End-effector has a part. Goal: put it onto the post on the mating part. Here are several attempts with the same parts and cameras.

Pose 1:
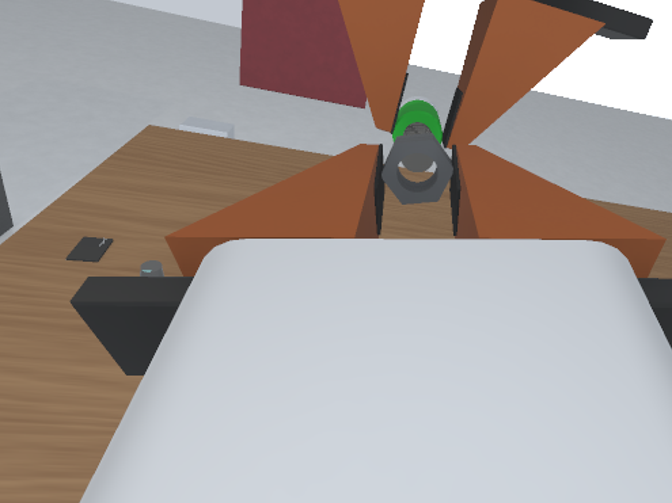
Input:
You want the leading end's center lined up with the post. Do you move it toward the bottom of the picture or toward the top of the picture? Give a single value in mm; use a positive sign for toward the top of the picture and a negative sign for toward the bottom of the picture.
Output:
0.0
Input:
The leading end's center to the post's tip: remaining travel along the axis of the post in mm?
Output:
Unclear from nearly end-on: roughly 0 to 14 mm. A look from the side would help.

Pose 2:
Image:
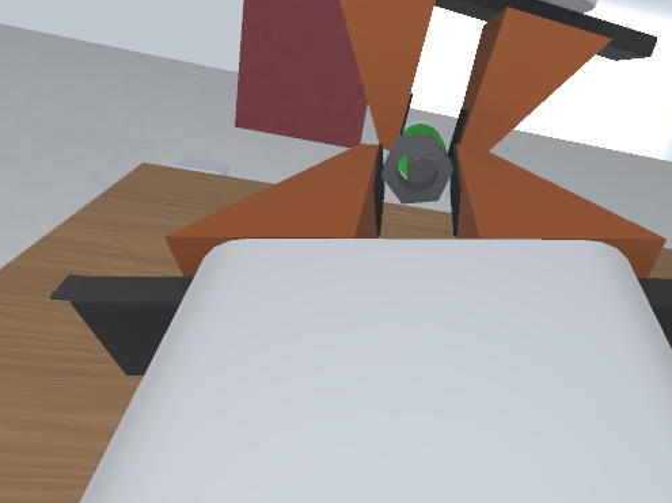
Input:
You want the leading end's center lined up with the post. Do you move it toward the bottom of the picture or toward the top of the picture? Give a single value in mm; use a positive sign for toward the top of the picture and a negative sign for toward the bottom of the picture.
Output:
-3.1
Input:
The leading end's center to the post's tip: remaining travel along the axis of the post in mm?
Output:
Unclear from nearly end-on: roughly 0 to 8 mm. A look from the side would help.

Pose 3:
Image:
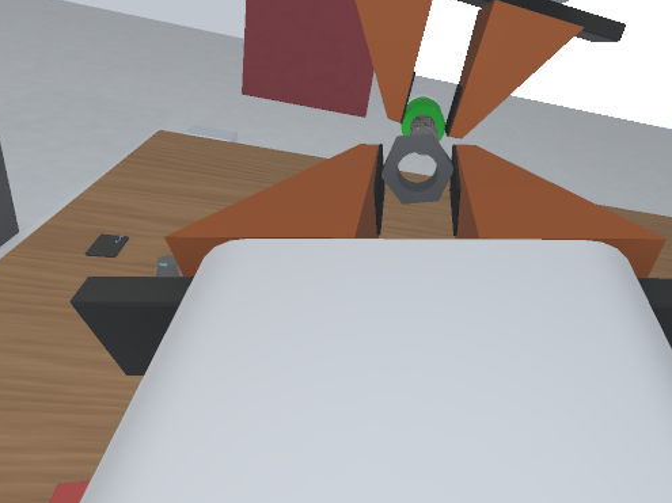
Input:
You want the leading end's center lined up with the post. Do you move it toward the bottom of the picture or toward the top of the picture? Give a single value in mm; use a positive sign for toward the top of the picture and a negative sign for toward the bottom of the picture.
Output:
0.1
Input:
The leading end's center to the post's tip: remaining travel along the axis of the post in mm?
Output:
Unclear from nearly end-on: roughly 20 to 36 mm. A look from the side would help.

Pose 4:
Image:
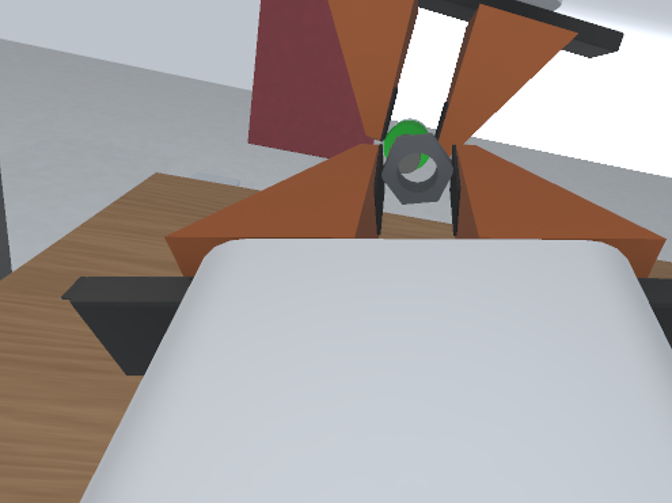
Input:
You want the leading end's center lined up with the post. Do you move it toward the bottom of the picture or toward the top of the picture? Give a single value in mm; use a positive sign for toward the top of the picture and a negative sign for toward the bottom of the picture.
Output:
0.0
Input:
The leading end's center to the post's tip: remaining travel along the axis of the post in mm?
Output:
Unclear from nearly end-on: roughly 5 to 19 mm. A look from the side would help.

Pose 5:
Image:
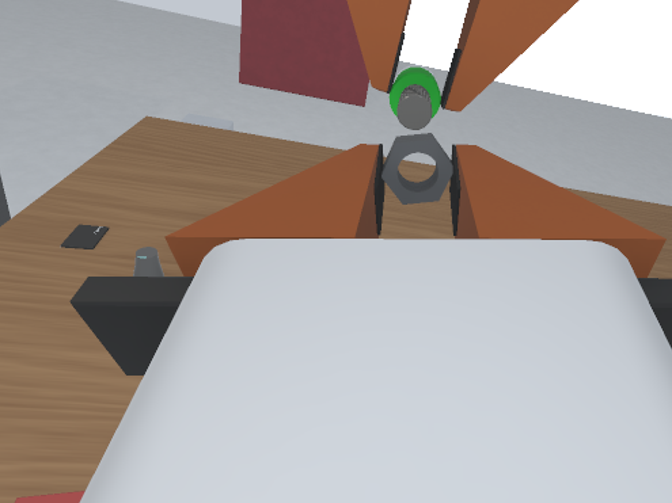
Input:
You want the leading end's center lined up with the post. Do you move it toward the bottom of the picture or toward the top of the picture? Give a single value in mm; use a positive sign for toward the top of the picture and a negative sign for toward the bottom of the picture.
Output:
12.5
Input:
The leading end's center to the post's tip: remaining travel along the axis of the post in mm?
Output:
Unclear from nearly end-on: roughly 0 to 13 mm. A look from the side would help.

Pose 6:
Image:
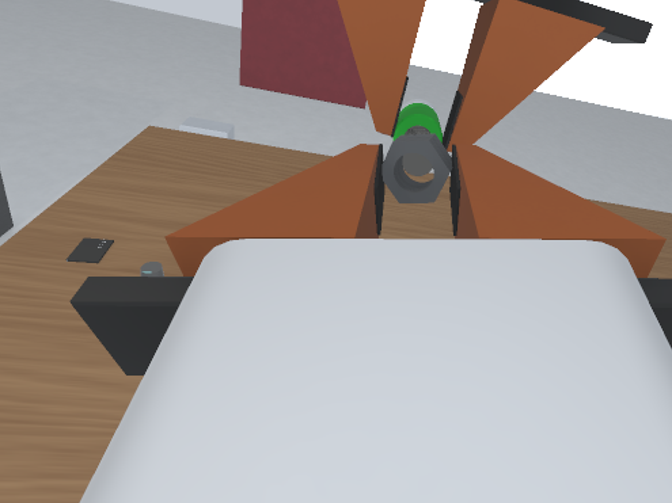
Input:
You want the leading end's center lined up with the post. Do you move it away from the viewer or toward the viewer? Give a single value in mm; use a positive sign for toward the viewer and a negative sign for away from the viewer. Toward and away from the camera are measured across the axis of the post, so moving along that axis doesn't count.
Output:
-1.1
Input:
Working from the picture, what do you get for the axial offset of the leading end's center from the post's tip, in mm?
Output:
7.5 mm

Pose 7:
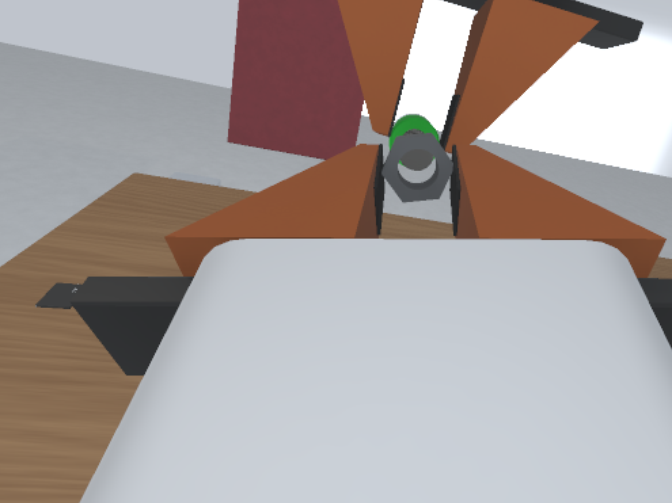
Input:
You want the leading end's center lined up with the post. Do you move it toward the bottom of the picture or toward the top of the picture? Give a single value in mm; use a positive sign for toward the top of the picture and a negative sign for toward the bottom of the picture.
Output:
2.2
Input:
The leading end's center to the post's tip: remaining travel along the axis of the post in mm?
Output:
Unclear from nearly end-on: roughly 0 to 11 mm. A look from the side would help.

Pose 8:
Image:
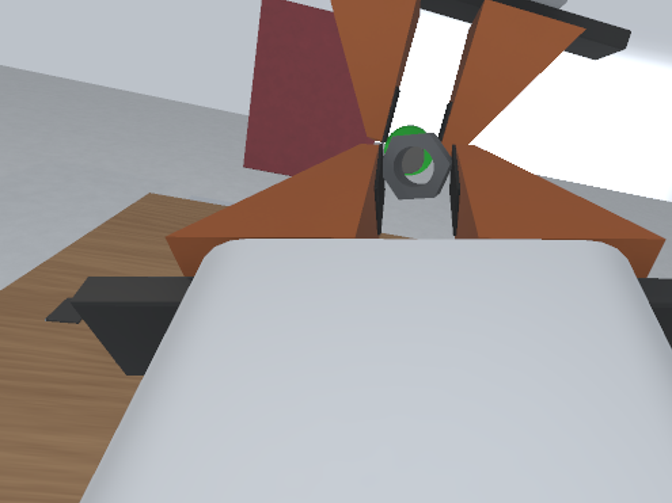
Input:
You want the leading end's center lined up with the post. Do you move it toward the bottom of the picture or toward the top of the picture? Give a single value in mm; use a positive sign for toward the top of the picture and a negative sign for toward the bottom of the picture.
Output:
1.6
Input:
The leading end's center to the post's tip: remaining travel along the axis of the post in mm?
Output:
Unclear from nearly end-on: roughly 0 to 13 mm. A look from the side would help.
